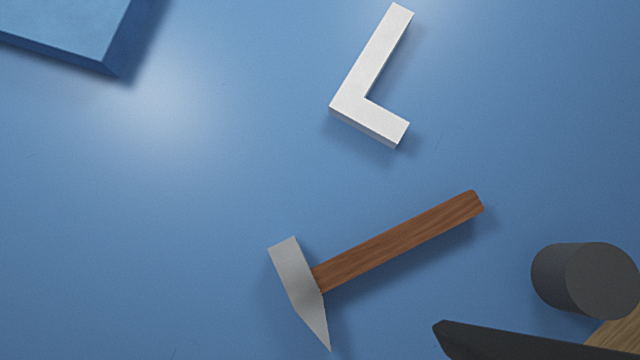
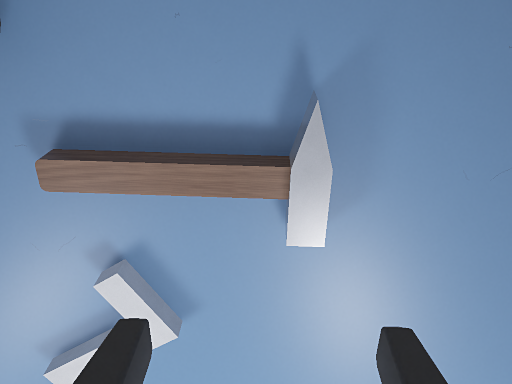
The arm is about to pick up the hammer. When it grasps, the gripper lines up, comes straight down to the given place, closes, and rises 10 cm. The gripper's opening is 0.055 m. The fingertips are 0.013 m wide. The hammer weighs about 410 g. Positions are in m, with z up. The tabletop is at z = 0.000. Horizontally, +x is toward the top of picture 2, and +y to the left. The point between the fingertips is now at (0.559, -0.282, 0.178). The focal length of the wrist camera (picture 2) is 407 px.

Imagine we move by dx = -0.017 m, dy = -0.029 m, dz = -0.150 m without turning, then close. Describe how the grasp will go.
The fingers miss it, and close on air.

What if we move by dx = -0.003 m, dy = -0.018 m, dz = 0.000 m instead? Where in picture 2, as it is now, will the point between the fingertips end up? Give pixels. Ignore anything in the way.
(337, 350)

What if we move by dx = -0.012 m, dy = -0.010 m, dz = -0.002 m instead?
(300, 366)
